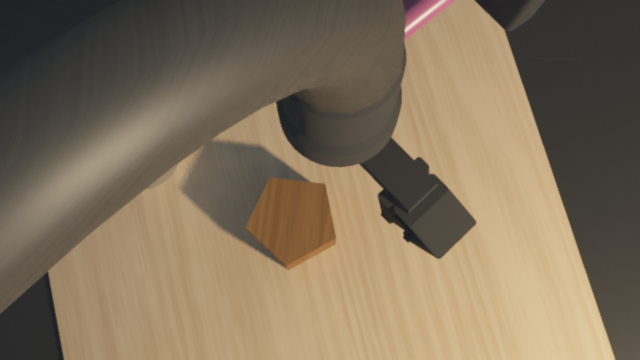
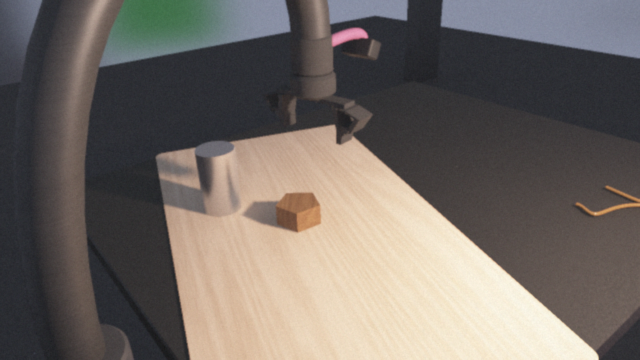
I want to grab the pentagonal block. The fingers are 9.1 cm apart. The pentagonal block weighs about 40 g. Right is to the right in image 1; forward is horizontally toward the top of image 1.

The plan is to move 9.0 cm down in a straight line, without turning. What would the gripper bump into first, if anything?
Nothing
